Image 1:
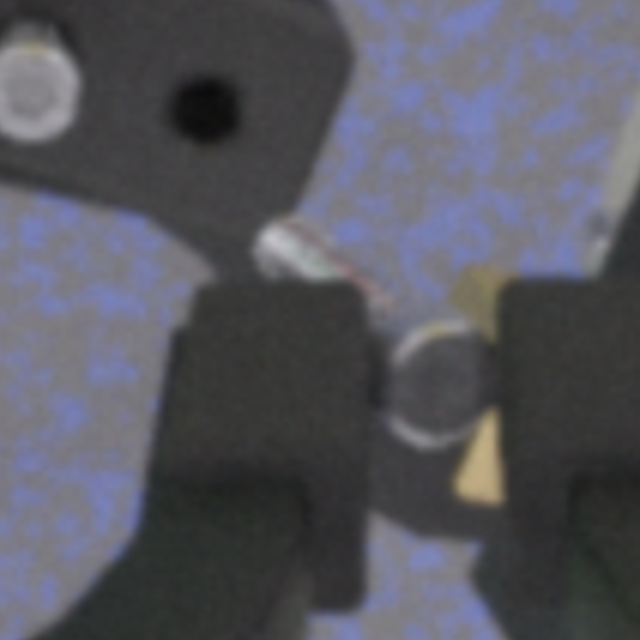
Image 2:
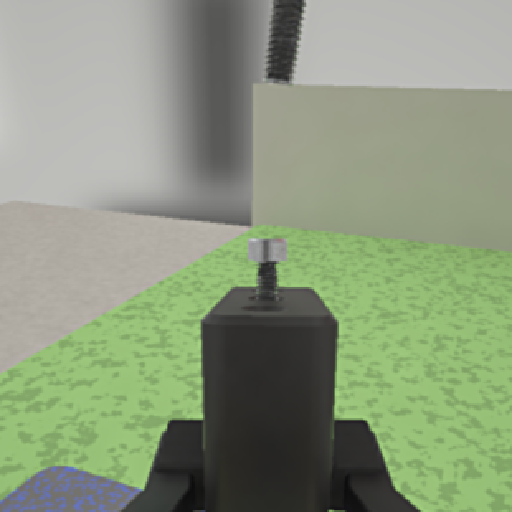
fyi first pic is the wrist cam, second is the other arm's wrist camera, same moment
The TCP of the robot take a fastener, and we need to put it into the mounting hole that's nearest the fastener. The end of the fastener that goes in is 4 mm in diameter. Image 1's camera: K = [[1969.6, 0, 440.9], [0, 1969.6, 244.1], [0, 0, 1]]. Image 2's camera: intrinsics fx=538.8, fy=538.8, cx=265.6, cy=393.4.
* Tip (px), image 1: (288, 248)
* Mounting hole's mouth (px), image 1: (207, 115)
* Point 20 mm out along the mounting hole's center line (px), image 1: (229, 214)
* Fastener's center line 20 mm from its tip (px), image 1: (422, 366)
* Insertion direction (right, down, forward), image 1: [-0.17, -0.36, 0.92]
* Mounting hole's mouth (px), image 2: (265, 308)
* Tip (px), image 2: (278, 83)
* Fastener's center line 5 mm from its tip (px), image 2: (284, 33)
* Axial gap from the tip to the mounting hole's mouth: 26.7 mm
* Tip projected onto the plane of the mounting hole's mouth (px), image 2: (274, 310)
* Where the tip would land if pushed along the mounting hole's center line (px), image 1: (249, 111)
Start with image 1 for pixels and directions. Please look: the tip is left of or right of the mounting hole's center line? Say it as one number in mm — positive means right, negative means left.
2.9
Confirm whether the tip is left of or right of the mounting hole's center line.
Right
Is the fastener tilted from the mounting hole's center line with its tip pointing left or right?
Left
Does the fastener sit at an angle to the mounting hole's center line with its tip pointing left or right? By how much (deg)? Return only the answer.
Left, 13.5°
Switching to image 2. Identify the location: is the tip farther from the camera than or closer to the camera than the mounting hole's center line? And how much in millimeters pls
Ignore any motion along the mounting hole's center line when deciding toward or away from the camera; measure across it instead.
Closer, 2.6 mm
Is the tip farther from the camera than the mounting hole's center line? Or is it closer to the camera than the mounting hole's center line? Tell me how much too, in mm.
Closer, 2.6 mm
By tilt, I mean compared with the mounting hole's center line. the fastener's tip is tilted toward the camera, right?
no
